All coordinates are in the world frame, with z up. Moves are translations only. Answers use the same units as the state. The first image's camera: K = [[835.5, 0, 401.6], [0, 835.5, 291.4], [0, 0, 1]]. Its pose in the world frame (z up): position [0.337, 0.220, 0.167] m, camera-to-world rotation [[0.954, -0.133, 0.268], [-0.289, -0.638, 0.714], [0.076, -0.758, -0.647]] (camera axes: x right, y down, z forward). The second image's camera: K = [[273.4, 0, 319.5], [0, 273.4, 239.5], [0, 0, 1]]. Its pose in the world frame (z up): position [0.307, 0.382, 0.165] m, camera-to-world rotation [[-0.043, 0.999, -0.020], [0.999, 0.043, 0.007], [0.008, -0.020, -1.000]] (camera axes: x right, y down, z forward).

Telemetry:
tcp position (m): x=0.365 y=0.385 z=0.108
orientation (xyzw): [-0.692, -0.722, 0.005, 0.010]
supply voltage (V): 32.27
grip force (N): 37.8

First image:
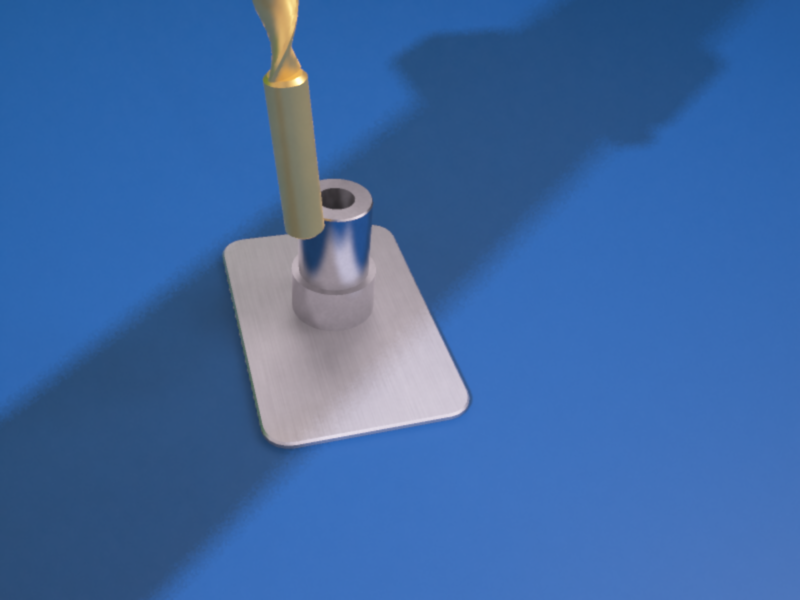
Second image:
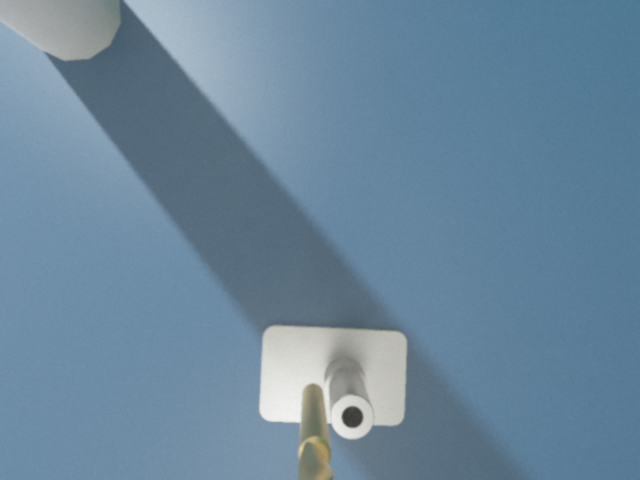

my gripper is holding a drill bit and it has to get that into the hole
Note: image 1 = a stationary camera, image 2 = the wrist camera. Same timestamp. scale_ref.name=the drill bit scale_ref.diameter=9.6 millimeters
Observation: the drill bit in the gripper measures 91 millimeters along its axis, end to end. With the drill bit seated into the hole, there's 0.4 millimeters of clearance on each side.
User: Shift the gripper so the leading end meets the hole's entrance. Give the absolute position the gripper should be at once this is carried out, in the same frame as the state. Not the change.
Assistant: x=0.377 y=0.403 z=0.103
